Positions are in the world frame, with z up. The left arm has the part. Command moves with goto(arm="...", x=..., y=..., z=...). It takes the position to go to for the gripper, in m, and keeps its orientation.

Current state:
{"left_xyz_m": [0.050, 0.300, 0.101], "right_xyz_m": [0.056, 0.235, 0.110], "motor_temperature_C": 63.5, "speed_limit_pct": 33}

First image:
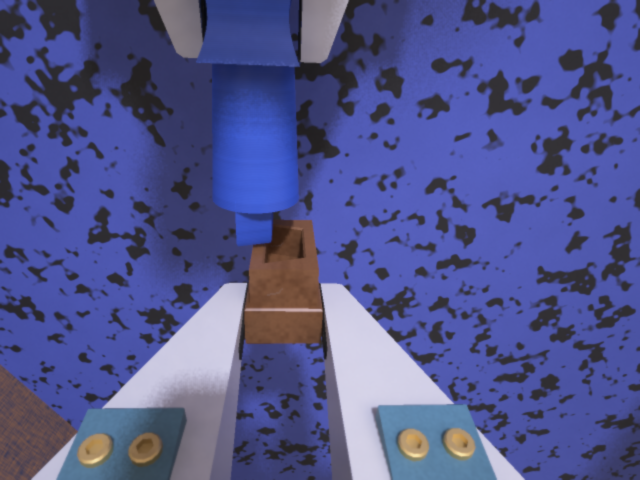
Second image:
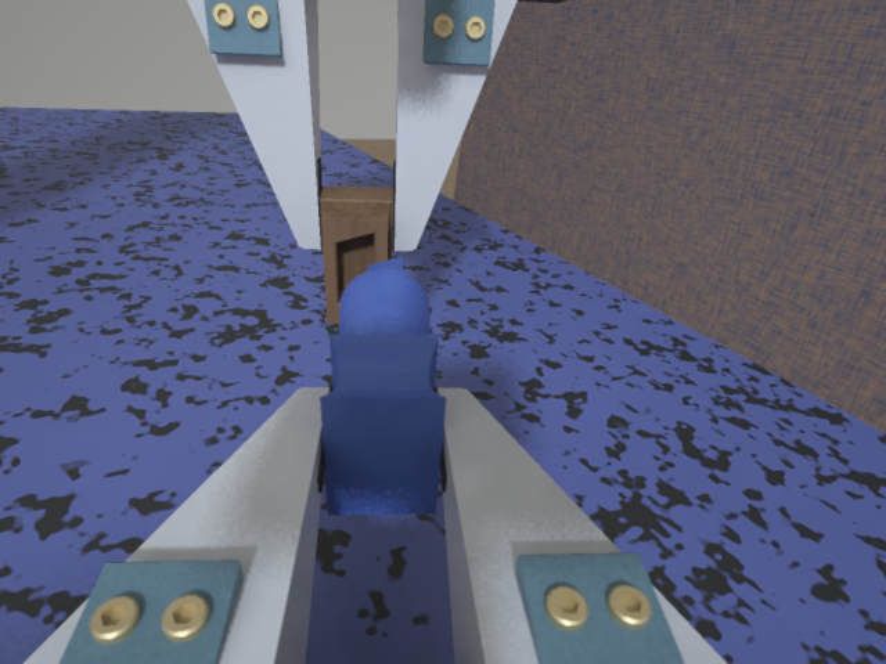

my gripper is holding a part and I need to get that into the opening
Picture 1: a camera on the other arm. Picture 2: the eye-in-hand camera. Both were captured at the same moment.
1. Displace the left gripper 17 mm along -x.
goto(arm="left", x=0.033, y=0.300, z=0.101)
